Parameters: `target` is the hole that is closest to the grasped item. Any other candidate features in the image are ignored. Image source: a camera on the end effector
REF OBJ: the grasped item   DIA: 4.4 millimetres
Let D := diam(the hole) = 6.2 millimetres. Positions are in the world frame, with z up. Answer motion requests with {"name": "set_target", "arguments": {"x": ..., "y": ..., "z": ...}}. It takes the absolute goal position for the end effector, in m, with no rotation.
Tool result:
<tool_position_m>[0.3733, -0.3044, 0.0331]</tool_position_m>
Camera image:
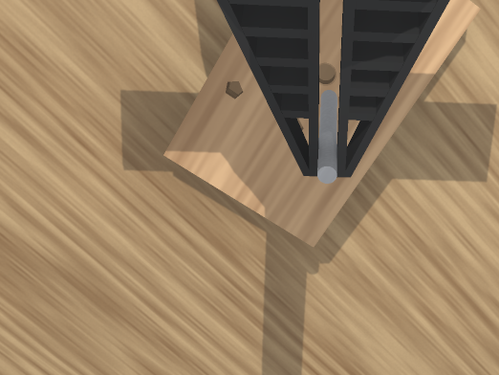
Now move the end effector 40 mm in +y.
{"name": "set_target", "arguments": {"x": 0.3733, "y": -0.2644, "z": 0.0331}}
